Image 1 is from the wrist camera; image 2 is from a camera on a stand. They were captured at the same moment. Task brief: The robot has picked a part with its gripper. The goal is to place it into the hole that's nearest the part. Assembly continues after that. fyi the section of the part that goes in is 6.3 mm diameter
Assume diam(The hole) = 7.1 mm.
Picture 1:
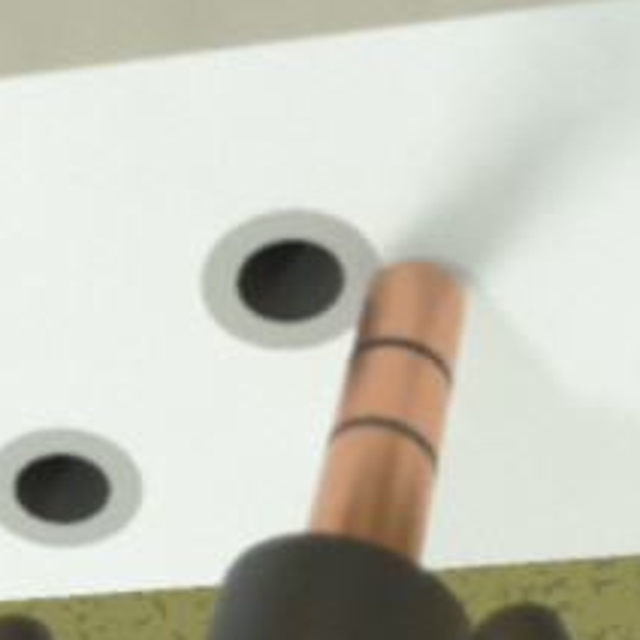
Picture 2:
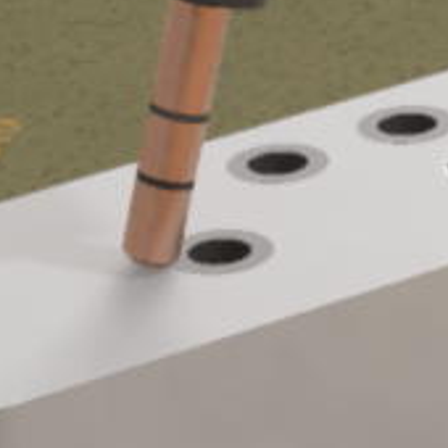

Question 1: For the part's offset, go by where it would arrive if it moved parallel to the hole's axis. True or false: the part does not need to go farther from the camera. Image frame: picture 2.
False

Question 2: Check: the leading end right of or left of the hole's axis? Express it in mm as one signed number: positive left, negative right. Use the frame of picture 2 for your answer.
8

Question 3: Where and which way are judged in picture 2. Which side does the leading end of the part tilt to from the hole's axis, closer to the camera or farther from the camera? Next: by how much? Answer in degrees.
7 degrees closer

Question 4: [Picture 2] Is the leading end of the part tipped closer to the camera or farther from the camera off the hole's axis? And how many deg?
7 degrees closer

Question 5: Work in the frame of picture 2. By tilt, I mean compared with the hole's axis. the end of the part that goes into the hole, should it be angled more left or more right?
right

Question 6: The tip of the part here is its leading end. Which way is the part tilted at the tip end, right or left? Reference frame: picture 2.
Left
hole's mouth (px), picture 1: [290, 281]
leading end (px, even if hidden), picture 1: [417, 291]
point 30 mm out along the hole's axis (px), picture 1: [360, 626]
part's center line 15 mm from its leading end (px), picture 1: [384, 441]
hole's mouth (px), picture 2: [219, 252]
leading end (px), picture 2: [148, 261]
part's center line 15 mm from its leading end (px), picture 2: [175, 127]
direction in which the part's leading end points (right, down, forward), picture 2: [-0.19, 0.93, 0.32]
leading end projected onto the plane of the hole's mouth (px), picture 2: [149, 267]
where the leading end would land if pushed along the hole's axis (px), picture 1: [415, 284]

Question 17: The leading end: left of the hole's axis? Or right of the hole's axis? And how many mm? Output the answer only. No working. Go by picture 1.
8 mm right

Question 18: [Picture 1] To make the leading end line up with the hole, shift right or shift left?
left
